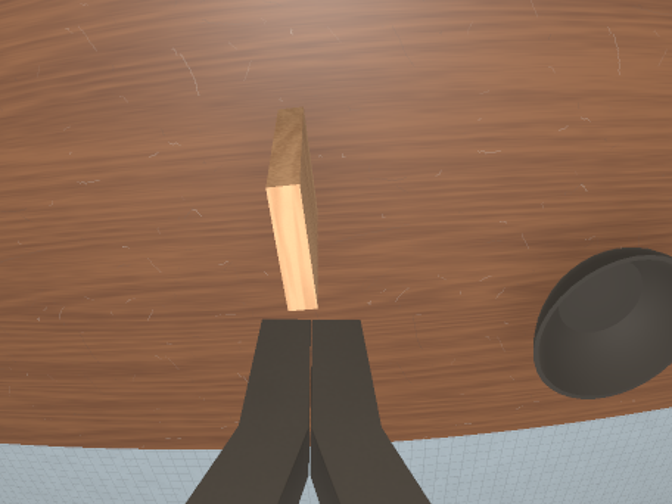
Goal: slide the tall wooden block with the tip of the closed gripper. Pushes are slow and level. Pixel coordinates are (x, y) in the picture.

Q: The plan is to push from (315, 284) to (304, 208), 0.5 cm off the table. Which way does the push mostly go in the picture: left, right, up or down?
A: up

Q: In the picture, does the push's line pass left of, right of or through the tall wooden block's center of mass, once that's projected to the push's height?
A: Through it

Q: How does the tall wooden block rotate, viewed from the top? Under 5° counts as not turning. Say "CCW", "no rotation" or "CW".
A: no rotation
